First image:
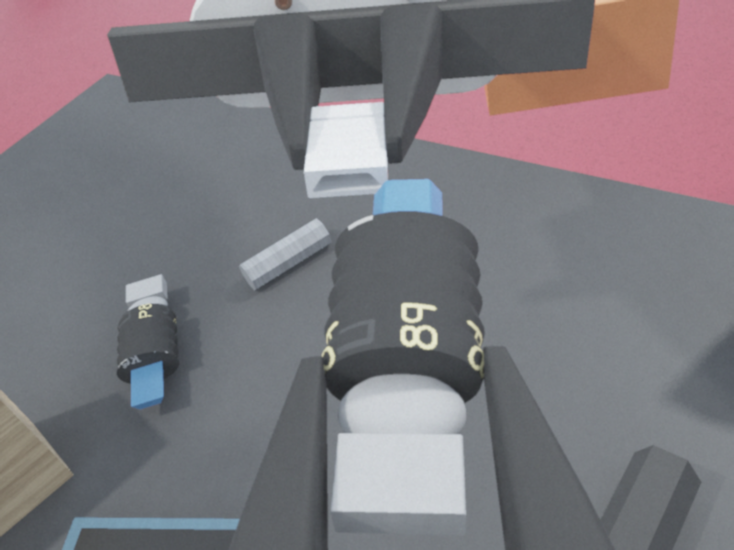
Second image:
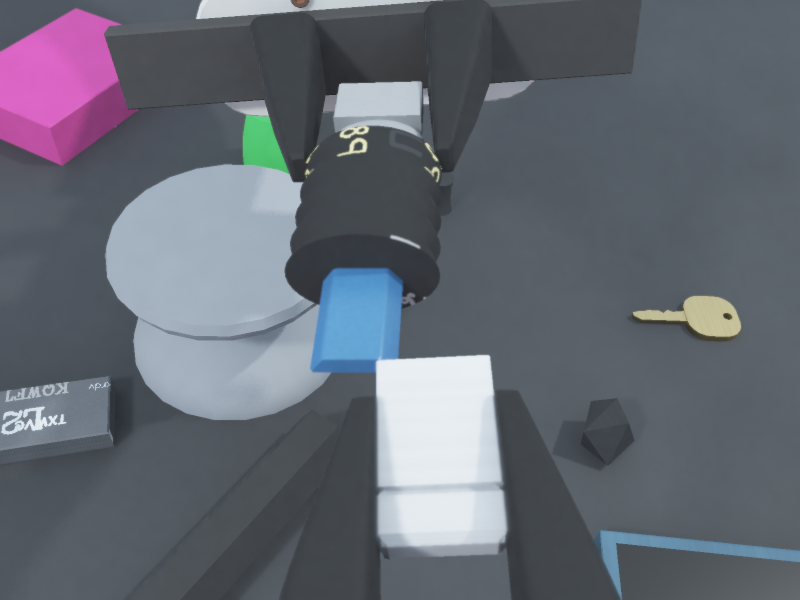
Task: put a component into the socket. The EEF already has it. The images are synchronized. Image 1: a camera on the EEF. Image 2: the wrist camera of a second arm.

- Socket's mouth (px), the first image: (346, 182)
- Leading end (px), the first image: (407, 186)
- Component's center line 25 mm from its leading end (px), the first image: (405, 268)
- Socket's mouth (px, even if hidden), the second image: (433, 370)
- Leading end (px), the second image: (352, 366)
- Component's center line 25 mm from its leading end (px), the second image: (364, 256)
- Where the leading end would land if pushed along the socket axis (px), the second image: (351, 376)
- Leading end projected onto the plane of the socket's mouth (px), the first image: (407, 181)
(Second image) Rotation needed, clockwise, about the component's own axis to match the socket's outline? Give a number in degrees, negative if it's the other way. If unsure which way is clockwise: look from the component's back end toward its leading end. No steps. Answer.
0
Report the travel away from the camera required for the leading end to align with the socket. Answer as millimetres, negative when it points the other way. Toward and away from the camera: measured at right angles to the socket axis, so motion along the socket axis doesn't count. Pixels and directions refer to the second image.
-2
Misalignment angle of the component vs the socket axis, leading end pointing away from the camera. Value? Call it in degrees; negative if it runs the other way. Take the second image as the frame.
-3
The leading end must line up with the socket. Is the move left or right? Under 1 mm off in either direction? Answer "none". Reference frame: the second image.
Right
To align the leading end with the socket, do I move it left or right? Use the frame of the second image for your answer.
Right
